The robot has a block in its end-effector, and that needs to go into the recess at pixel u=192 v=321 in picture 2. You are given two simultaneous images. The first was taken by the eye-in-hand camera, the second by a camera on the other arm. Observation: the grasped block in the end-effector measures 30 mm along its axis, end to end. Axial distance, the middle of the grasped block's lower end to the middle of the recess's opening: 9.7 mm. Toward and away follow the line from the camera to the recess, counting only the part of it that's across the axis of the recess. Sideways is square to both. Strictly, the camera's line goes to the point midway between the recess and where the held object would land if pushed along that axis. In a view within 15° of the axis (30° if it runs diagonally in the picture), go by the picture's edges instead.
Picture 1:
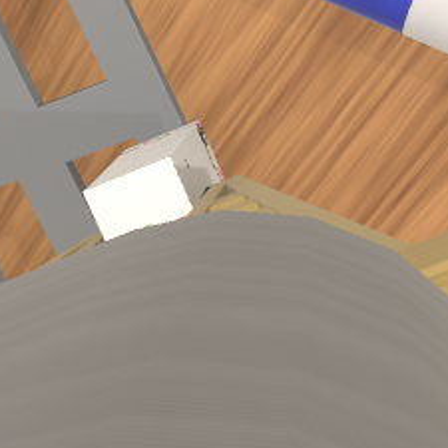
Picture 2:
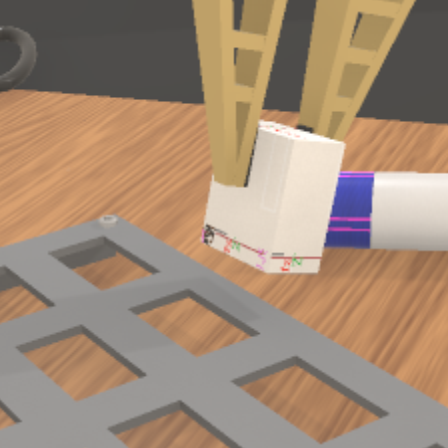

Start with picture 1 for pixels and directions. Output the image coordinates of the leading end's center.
(191, 199)
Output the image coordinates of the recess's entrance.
(131, 213)
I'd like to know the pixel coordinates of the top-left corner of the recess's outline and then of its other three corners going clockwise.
(65, 162), (134, 137), (196, 265), (127, 286)
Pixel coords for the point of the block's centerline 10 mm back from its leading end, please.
(182, 214)
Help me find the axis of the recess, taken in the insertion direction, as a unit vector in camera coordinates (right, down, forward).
[0.24, -0.29, 0.92]
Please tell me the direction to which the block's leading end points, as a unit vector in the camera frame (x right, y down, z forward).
[0.00, -0.15, 0.99]
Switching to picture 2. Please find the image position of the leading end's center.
(257, 257)
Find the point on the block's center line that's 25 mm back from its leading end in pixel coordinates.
(278, 151)
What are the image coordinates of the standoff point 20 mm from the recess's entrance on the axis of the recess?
(188, 241)
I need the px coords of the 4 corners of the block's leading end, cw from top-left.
(200, 242), (248, 242), (317, 273), (267, 273)
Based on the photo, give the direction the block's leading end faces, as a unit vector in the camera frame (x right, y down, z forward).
[-0.15, 0.93, 0.32]
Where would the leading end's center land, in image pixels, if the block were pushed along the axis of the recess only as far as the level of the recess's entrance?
(258, 294)
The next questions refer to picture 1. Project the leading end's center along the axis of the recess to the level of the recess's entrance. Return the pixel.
(210, 179)
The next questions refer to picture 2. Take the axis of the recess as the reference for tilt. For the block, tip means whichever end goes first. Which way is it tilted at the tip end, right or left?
left
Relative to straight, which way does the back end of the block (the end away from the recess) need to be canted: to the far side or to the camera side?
Camera side
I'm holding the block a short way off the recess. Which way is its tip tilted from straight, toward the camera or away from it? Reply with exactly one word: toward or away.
toward
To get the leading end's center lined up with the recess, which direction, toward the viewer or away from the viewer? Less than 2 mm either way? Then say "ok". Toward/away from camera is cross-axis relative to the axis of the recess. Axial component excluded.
toward
